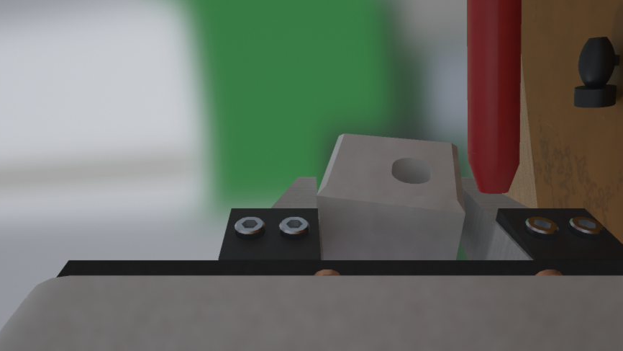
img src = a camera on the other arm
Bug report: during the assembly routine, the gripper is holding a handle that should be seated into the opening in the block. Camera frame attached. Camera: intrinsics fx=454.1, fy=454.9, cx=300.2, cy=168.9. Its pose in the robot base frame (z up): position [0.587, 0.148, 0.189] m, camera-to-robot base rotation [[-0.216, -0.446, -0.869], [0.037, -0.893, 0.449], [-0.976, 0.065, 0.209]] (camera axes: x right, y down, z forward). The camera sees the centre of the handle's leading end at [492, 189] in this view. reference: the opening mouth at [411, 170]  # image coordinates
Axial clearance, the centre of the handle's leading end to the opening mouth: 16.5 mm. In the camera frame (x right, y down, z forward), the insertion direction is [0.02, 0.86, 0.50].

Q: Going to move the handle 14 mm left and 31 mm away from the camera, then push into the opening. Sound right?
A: Not yet. Tilt the handle's tail end 9.7 degrees right and 18.7 degrees toward the camera, pivoting on its leading end. Then make that move, and slide it straight in.
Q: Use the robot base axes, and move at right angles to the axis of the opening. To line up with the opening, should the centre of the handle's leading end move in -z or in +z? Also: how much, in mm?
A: +z, 7 mm
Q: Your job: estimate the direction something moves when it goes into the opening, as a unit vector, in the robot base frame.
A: [-0.83, -0.54, 0.15]
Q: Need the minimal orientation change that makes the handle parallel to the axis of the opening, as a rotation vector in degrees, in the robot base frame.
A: [-6, 4, -20]
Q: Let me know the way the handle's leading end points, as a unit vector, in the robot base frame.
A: [-0.60, -0.80, 0.03]
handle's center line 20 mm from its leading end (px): [493, 40]
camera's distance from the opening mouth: 10.3 cm
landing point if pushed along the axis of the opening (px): [471, 277]
